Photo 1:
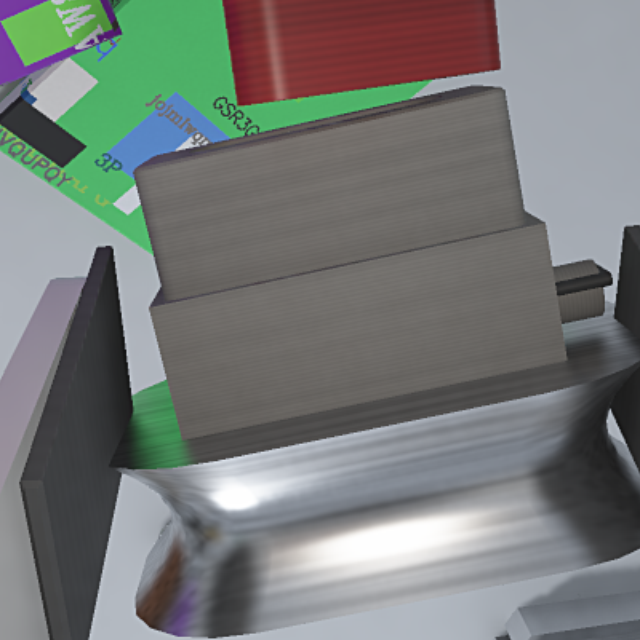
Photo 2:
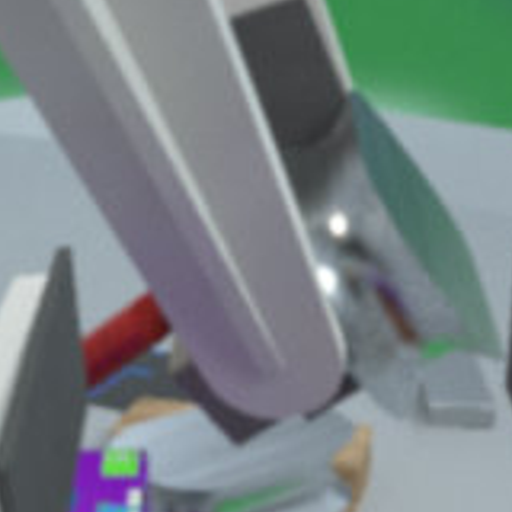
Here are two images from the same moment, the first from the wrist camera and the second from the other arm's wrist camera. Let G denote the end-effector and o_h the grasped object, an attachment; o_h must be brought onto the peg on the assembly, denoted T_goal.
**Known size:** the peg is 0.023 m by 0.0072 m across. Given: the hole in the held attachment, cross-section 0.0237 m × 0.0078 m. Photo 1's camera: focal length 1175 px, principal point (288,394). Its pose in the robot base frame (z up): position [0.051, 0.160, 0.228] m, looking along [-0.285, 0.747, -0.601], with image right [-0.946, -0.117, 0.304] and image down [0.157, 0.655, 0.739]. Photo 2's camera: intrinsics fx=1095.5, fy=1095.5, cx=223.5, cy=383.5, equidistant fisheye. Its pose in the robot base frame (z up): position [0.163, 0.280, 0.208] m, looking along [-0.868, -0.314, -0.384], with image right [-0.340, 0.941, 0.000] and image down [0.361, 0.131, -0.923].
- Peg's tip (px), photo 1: (371,87)
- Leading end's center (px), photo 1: (314,124)
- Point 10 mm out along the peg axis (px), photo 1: (385,207)
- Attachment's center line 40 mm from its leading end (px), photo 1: (396,523)
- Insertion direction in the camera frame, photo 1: [-0.14, -0.96, -0.23]
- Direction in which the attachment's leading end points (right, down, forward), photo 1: [-0.21, -0.94, -0.26]
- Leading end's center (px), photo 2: (209,354)
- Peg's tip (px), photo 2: (165,307)
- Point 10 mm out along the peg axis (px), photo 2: (212,274)
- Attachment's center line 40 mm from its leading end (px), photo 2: (423,215)
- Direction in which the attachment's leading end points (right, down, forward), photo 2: [-0.78, 0.50, 0.37]
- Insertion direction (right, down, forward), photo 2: [-0.76, 0.48, 0.44]
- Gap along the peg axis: 2 mm
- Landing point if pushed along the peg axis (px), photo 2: (198,362)
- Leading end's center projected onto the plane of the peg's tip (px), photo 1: (311,97)

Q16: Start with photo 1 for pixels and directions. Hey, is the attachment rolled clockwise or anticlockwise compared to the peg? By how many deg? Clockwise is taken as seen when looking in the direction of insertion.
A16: Anticlockwise, 17 deg

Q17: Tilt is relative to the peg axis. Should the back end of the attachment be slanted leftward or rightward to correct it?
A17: It should be slanted leftward.

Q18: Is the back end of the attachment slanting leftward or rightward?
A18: It slants rightward.

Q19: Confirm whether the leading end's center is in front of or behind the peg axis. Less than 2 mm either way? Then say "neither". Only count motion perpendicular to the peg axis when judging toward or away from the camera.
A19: Behind

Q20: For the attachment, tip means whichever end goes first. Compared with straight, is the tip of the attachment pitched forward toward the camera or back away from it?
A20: The tip is pitched forward toward the camera.

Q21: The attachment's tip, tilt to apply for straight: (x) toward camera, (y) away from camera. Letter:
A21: y

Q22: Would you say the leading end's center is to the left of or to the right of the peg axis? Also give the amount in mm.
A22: Left, 5 mm

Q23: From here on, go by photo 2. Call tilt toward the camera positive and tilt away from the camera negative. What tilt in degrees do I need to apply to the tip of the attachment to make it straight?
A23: -5°
